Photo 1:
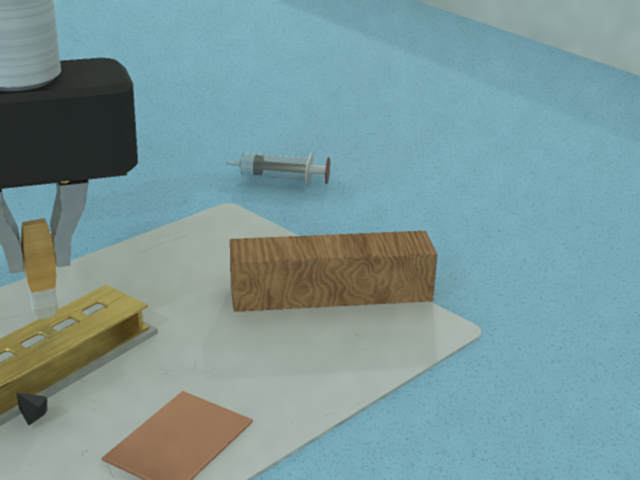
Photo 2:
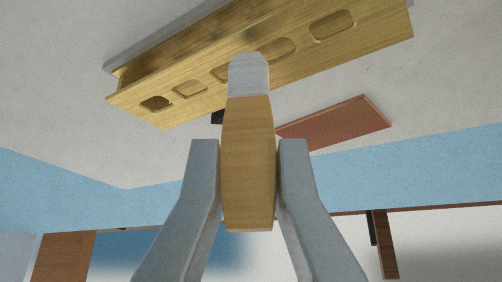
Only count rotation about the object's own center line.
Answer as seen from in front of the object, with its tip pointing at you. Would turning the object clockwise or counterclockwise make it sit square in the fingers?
counterclockwise
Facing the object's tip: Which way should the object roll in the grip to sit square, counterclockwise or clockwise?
counterclockwise
